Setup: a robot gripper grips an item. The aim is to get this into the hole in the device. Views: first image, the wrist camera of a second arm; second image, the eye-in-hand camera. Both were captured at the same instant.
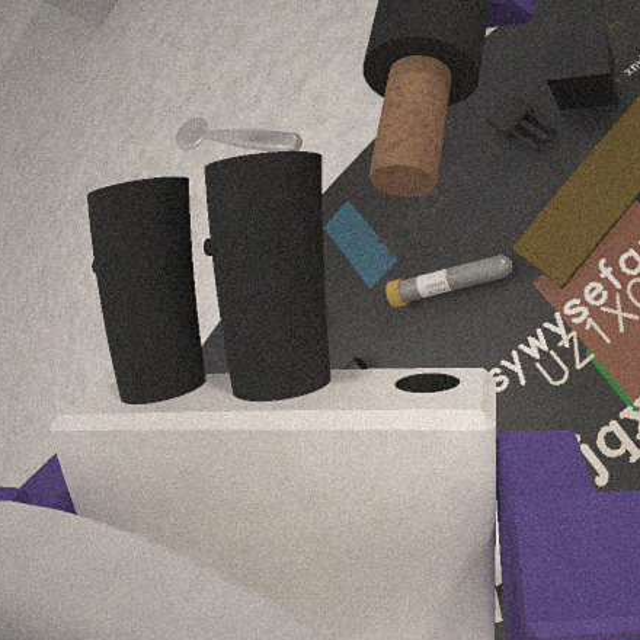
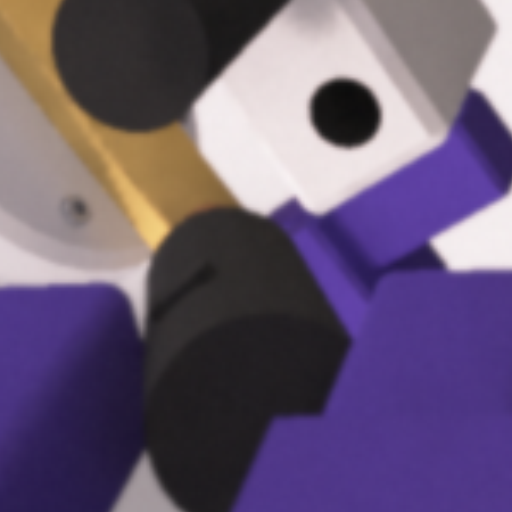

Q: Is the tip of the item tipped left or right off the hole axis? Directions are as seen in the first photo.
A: Left

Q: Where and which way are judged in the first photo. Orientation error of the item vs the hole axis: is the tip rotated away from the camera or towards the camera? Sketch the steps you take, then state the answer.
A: If it were straight, the item would be seen about 94° from end-on
It's seen about 119° from end-on
Its tail end leans 119 - 94 = 25° away from the camera, so its tip points towards the camera
Answer: Towards

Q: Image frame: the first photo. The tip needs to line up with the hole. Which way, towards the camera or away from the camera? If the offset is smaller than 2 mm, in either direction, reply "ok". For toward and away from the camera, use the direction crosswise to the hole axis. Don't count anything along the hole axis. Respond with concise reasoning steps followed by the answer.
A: The first photo: tip at (402, 181), hole at (427, 382)
The second photo: tip at (213, 239), hole at (344, 113)
Let g be the gap along the axis, d the offset away from the first photo's camera, and s the offset to the right in the first photo
s ≈ -2.4 mm
In the first photo it looks 24.9 mm out along the axis: 0.95 g + 0.3 d = 24.9
In the second photo it looks 19.4 mm out along the axis: 0.43 g - 0.88 d + 0.2 s = 19.4
Solving: g = 28.9 mm, d = -8.5 mm
Answer: Away
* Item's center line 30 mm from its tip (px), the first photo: (431, 18)
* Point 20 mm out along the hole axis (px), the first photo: (422, 247)
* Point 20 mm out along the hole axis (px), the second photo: (300, 177)
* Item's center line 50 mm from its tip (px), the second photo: (262, 418)
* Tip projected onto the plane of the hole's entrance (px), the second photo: (288, 139)
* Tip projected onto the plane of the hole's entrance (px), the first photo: (411, 402)

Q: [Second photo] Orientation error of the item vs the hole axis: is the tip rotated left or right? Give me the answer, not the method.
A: Left

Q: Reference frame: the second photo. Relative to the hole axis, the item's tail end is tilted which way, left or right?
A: Right
